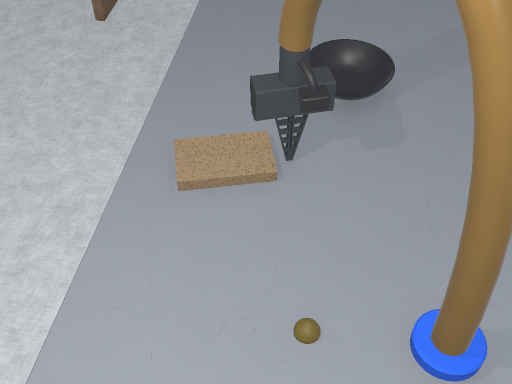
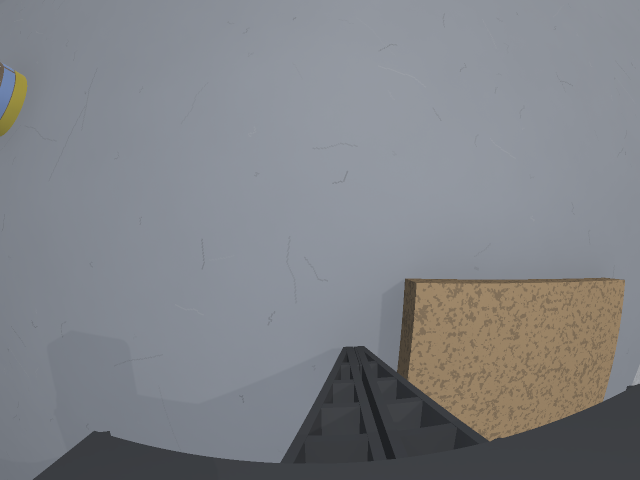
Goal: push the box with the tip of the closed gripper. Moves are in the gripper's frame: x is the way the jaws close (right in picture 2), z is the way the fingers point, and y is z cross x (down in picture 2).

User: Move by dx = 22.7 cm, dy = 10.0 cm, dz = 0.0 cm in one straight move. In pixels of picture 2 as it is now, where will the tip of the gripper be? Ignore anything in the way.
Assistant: (617, 423)

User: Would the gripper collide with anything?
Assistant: Yes.

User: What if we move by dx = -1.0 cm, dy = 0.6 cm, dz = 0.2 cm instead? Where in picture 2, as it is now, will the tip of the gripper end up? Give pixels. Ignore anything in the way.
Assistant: (332, 365)

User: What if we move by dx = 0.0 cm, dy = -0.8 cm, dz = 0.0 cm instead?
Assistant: (354, 340)

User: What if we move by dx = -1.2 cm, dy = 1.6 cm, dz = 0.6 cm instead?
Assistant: (329, 379)

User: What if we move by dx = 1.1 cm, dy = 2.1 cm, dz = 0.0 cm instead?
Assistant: (374, 392)
